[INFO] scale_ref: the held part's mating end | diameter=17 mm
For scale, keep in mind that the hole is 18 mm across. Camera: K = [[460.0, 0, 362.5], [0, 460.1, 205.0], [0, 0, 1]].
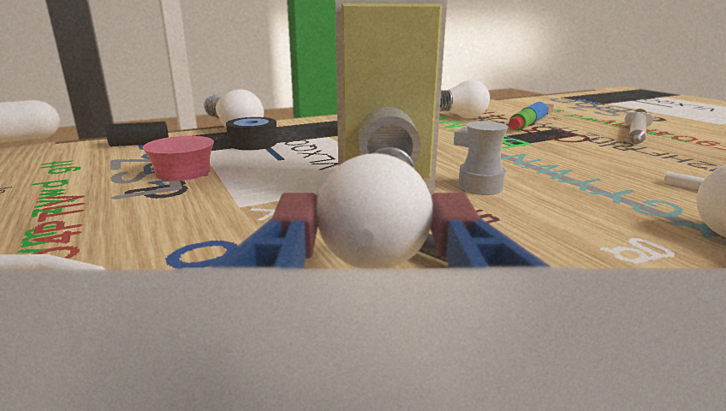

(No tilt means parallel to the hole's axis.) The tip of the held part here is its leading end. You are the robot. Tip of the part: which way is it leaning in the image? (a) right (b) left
a

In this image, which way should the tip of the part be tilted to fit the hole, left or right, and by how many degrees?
Left, 10 degrees

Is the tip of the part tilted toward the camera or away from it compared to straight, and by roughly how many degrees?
Away from the camera, 3°

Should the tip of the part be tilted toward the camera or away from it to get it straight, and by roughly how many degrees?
Toward the camera, 3°

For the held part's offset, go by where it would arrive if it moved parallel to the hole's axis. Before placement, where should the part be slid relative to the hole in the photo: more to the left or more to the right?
It should be slid more to the right.

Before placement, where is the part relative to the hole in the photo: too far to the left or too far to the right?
It's too far to the left.

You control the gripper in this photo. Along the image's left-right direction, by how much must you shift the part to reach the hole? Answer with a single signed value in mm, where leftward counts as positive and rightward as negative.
-1.9 mm
